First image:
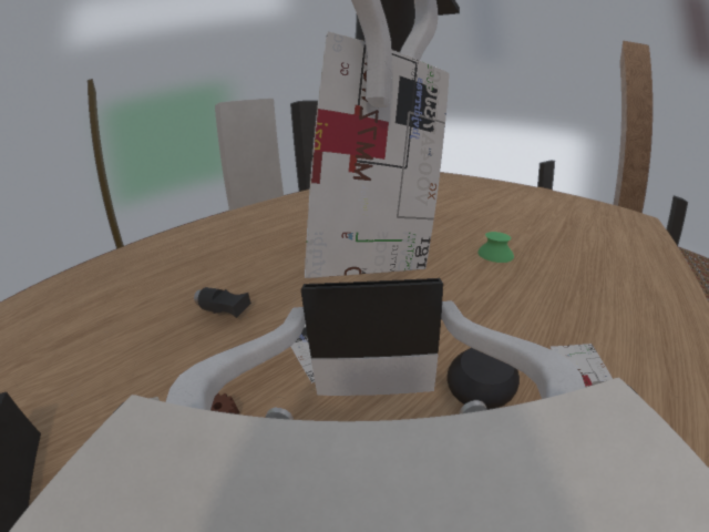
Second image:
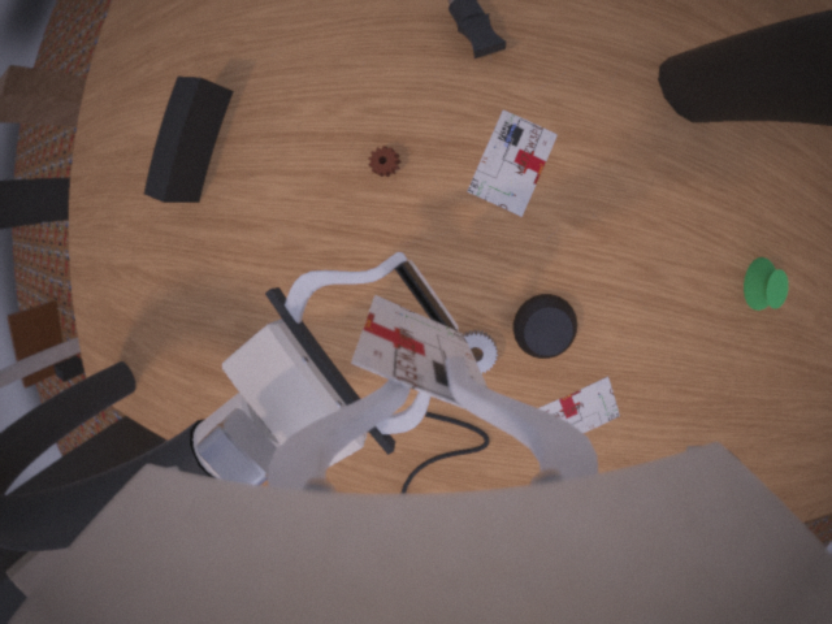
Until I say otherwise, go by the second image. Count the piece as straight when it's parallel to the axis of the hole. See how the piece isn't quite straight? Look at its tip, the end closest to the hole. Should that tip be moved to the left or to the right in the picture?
Right
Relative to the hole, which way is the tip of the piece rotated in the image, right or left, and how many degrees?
Left, 6.1 degrees
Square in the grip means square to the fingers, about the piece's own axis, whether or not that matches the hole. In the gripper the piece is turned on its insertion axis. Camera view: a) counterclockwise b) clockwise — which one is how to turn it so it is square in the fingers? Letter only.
a
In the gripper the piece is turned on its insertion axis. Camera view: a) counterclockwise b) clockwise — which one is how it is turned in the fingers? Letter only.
b
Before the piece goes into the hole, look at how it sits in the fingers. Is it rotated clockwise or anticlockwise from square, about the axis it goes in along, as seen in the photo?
It's rotated clockwise from square.
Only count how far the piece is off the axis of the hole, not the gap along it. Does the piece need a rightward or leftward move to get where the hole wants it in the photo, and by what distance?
Rightward, 4 mm
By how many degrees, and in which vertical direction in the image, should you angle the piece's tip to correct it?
6.6° down
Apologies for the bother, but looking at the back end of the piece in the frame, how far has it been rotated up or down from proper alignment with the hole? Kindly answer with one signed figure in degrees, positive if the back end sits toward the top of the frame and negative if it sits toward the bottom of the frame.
-6.6°
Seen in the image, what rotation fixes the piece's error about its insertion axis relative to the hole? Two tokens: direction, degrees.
clockwise 28.9
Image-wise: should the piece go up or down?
Up
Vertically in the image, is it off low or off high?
Low
